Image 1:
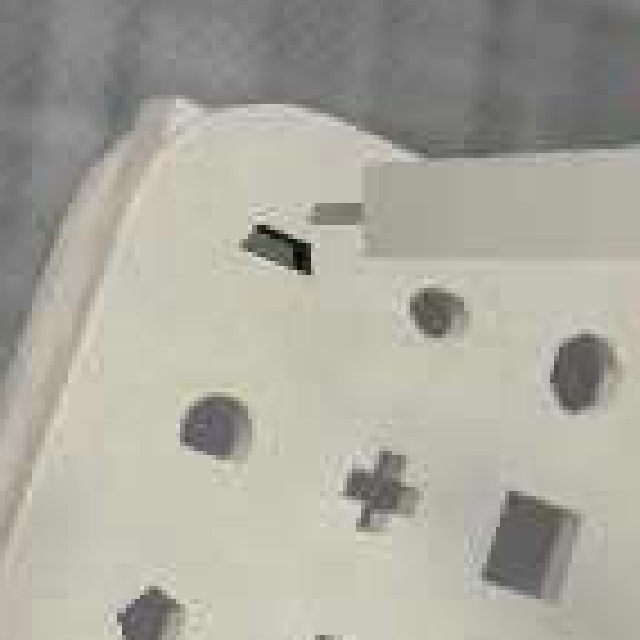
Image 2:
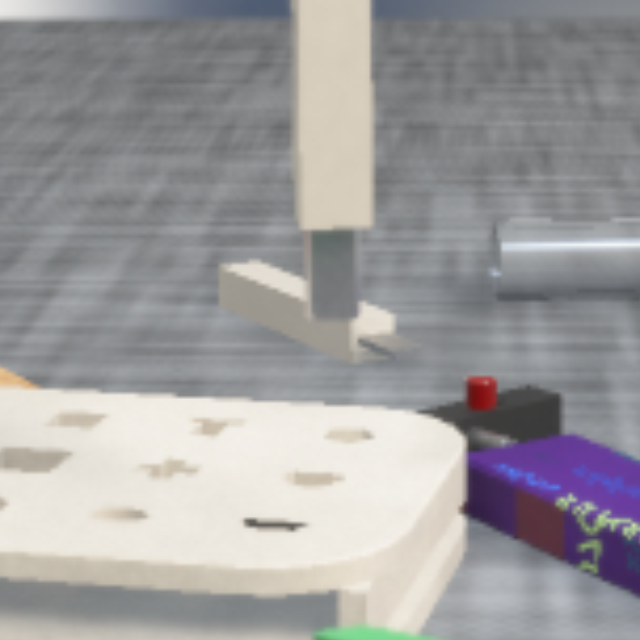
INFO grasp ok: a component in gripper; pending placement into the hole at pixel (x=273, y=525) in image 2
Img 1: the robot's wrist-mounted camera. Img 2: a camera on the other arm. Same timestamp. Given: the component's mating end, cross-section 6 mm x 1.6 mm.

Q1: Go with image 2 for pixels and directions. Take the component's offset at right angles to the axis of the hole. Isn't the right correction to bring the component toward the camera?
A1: No

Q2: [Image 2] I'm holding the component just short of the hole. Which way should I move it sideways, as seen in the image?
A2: Left.

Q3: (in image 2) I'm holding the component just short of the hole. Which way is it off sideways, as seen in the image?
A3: Right.

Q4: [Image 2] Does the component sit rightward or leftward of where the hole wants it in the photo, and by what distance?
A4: Rightward, 6.7 mm
